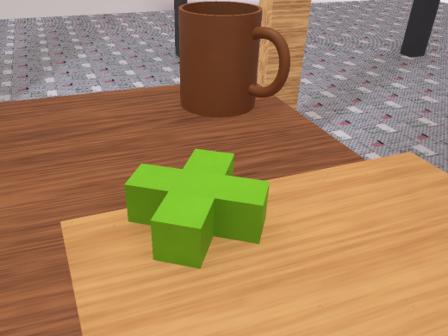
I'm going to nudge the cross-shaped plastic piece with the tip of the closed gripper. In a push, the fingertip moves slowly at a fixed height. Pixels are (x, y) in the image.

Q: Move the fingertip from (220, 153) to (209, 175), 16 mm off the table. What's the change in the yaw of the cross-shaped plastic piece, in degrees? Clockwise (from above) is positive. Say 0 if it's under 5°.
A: 0
